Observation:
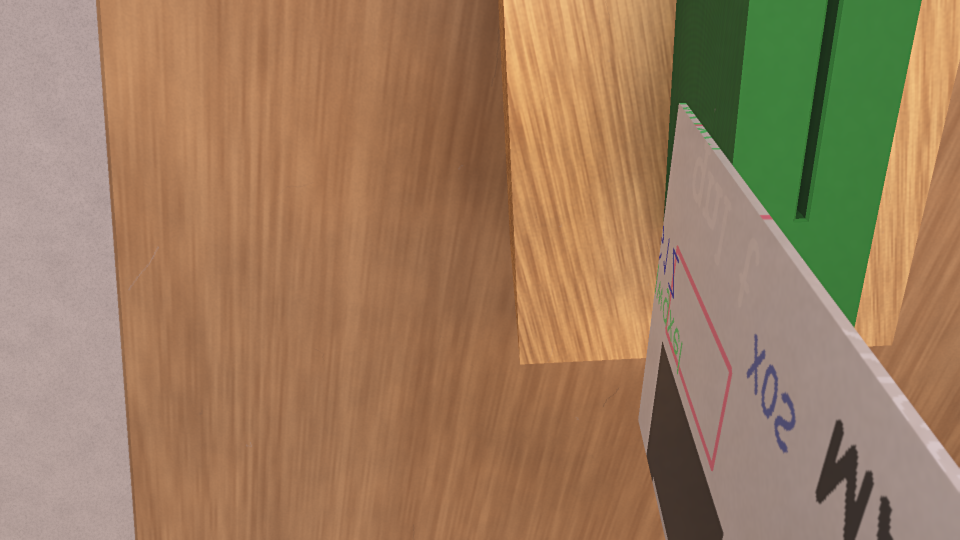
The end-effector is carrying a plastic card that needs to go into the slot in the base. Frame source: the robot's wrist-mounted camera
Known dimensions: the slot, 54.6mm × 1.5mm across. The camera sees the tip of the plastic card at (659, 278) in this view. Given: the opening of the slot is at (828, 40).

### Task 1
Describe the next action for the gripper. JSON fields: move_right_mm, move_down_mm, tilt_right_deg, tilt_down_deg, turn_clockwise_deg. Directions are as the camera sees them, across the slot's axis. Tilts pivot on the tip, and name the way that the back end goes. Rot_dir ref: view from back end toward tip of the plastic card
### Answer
{"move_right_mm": 21.5, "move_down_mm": -33.6, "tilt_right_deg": 2, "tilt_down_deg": 0, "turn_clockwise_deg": -4}
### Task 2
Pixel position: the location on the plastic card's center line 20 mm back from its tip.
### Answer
(686, 354)
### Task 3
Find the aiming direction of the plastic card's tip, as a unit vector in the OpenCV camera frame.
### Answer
[0.04, -0.47, 0.88]
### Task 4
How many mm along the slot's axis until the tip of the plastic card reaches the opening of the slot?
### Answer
7.7 mm
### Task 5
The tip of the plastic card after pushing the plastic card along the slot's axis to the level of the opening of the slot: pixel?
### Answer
(648, 255)
